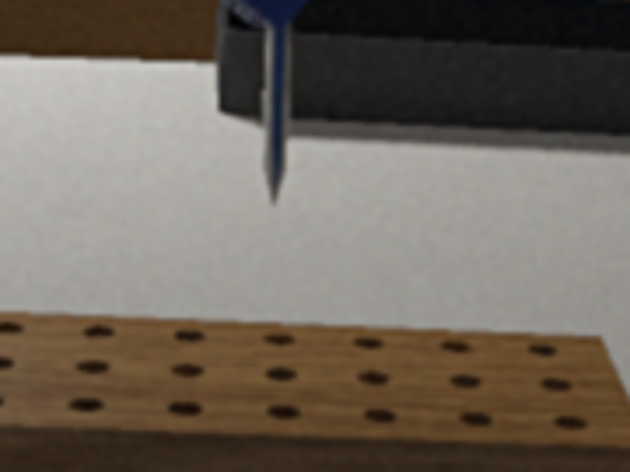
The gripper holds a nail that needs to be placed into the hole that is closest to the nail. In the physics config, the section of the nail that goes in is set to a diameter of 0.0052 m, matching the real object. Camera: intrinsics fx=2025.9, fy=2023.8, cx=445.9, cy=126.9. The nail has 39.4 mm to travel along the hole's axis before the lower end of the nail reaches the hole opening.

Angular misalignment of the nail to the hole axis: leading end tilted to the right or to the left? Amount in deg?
right, 2°
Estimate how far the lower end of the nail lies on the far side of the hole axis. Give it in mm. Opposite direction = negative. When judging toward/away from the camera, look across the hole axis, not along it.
-0.9
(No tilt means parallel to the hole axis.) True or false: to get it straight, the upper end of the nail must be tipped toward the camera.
True
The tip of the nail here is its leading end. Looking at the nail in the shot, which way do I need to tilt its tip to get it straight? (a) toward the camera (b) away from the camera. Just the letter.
b
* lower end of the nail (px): (273, 205)
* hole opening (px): (281, 374)
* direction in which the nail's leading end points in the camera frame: [-0.04, 1.00, 0.09]
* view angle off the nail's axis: 83°
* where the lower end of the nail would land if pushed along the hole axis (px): (262, 374)
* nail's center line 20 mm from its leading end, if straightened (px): (279, 115)
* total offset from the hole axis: 4.1 mm
